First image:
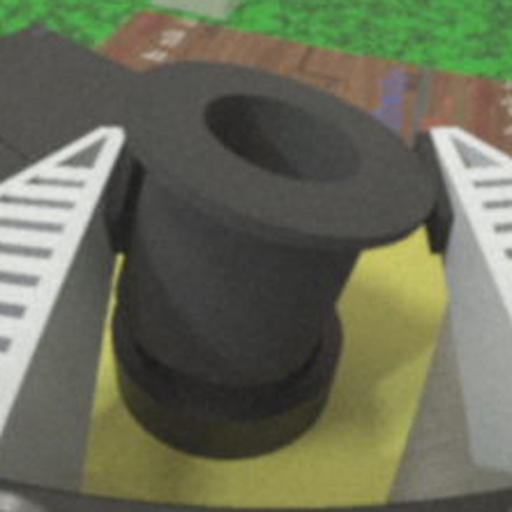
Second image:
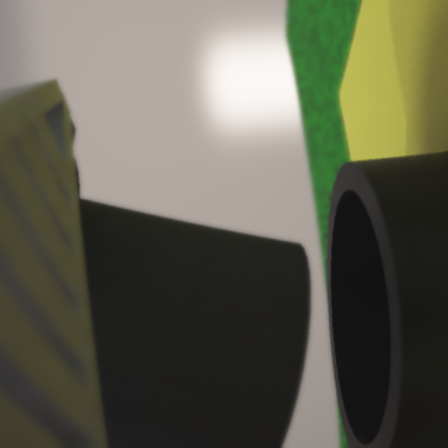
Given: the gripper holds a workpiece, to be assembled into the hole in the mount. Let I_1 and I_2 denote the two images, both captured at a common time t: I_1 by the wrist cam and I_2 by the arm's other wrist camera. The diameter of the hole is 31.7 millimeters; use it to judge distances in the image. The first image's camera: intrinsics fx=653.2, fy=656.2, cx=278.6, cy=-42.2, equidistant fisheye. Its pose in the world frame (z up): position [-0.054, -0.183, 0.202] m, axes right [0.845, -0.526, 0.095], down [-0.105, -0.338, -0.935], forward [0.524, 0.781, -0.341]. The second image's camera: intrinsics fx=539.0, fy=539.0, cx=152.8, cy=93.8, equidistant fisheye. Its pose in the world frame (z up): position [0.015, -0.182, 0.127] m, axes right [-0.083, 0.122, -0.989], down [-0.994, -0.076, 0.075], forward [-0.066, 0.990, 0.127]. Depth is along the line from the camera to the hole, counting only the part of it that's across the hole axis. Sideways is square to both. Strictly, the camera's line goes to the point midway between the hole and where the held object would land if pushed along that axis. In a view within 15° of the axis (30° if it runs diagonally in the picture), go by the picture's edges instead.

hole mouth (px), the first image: [227, 325]
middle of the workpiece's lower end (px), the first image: [216, 307]
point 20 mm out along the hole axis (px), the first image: [233, 243]
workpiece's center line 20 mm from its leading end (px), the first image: [257, 204]
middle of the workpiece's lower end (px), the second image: [269, 368]
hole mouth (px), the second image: [354, 317]
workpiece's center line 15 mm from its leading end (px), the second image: [145, 344]
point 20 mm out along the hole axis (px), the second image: [190, 330]
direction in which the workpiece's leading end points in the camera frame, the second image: [0.97, 0.19, -0.11]
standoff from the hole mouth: 11 mm
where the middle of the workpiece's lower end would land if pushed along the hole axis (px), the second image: [358, 359]
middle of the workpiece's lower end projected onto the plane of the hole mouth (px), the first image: [214, 347]
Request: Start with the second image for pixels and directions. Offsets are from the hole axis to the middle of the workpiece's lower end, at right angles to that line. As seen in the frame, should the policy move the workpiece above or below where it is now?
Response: Above
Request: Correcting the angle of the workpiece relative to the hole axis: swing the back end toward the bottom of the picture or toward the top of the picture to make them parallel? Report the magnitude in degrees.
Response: down, 13°
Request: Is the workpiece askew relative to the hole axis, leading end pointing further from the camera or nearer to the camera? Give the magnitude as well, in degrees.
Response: further, 8°
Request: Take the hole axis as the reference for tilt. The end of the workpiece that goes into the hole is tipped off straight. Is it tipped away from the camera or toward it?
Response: away
